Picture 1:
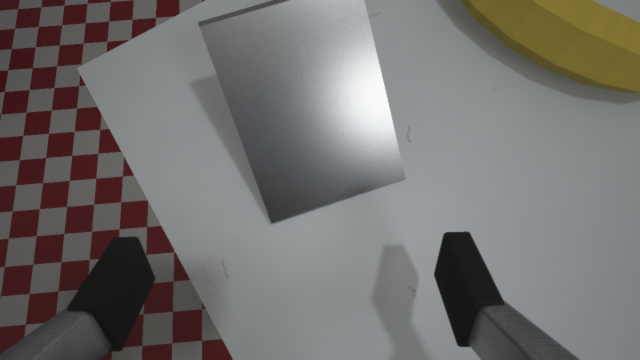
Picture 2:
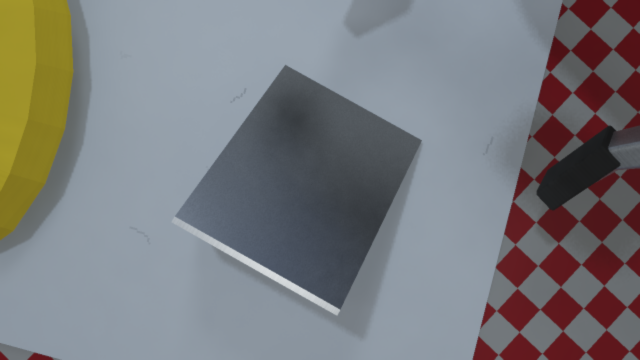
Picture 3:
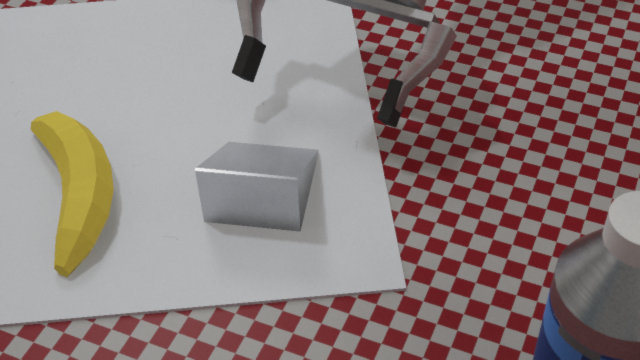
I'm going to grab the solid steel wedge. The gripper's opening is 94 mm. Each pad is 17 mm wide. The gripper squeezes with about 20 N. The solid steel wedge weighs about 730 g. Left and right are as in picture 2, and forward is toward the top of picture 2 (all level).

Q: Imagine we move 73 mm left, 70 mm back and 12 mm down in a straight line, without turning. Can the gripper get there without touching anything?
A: Yes.
